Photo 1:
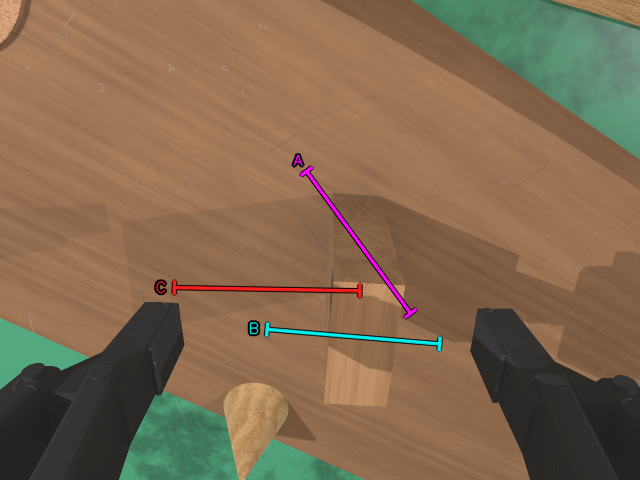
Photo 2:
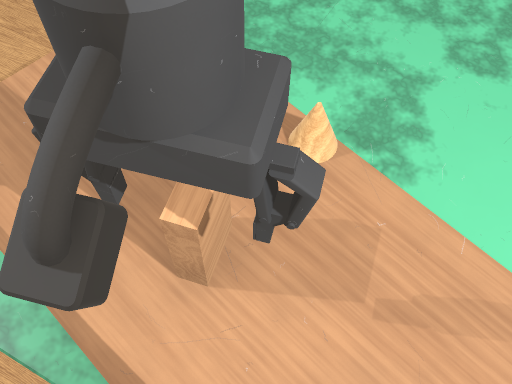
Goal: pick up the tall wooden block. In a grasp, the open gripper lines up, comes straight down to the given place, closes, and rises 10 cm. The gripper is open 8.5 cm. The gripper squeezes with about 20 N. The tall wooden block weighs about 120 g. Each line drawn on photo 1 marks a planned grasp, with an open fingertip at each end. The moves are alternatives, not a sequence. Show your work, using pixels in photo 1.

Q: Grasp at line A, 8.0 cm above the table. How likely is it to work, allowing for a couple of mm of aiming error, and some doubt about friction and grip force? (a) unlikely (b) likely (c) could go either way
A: Open fingertips: (306, 171) and (410, 313)
Way in: clear.
The fingers overlap it by 2.9 cm from their tips.
They meet a corner or a slope.
That's too steep for friction to hold.
Answer: a

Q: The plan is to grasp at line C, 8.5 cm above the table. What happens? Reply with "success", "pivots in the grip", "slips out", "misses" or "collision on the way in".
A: Open fingertips: (174, 287) and (359, 290)
Way in: a finger hits the tall wooden block at (364, 304).
Answer: collision on the way in
